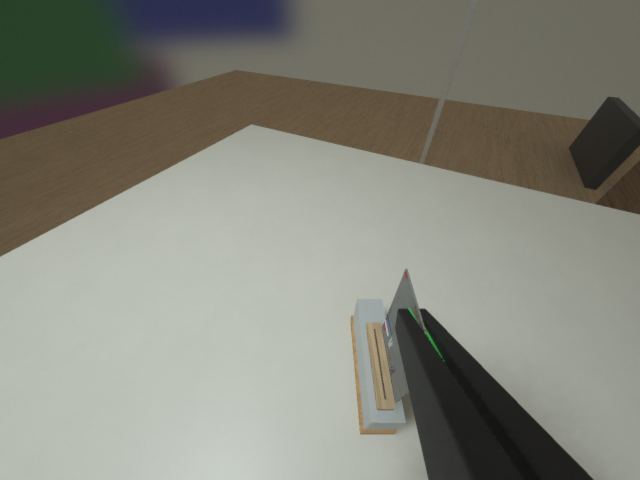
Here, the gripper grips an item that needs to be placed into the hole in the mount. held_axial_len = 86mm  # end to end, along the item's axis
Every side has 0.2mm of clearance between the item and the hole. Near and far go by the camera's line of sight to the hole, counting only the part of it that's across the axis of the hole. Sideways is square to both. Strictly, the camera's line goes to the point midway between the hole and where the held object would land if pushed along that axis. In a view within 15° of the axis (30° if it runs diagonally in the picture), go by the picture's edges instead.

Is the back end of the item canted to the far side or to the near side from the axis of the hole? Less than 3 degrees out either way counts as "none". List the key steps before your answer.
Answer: Leading end at x=388, y=361
50 mm back along its center line: x=403, y=337
If it were straight, that would be at x=405, y=335
The difference has a component of 2.7 px to the near side
At about 1.42 px/mm, that's 2.7 / 1.42 = 1.9 mm
Its back end leans asin(1.9 / 50) = 2° that way, so its leading end points to the far side
So: none
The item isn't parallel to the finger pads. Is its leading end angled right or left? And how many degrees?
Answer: 2 degrees right
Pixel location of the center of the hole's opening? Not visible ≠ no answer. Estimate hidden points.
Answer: x=379, y=360
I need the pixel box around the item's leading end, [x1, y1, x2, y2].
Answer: [382, 328, 396, 400]
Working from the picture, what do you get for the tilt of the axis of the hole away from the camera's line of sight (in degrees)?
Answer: 21
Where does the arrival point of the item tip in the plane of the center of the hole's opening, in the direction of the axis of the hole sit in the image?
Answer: x=385, y=367
